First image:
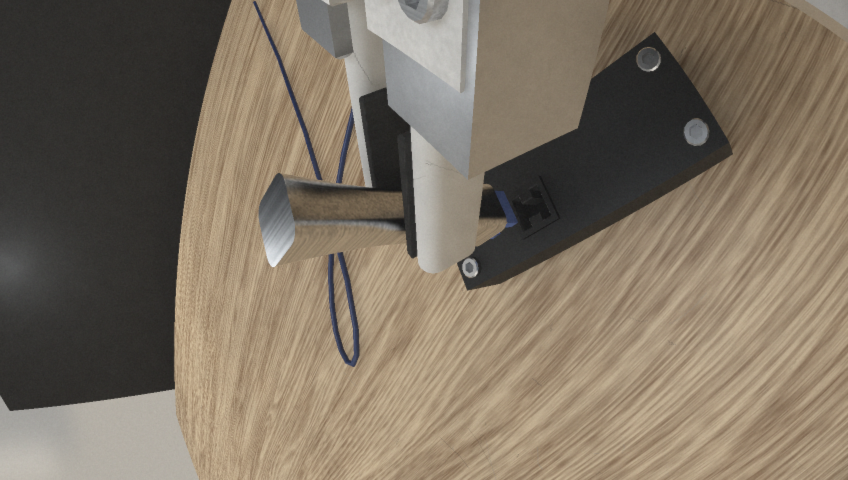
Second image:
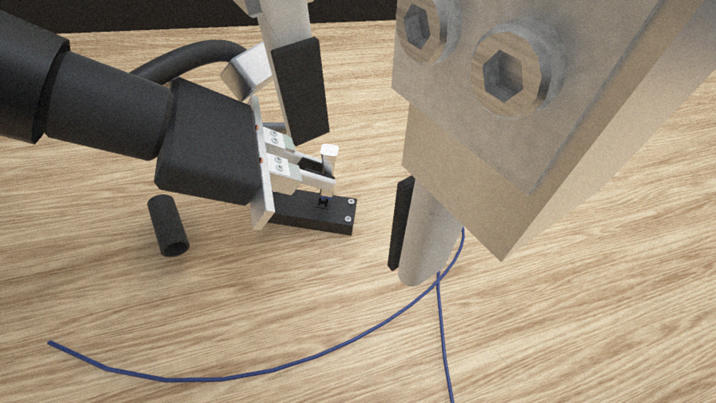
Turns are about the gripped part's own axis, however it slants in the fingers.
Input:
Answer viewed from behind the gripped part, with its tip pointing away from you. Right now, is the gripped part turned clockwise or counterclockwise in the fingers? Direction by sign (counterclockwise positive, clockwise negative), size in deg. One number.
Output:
-21.7
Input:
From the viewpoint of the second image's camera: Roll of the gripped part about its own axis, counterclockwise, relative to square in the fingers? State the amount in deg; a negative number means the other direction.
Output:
-21.7
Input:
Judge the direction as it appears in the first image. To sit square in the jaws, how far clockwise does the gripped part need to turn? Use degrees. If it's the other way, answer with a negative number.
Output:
-21.7
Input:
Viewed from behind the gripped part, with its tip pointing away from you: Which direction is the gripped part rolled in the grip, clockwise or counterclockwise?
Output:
Clockwise
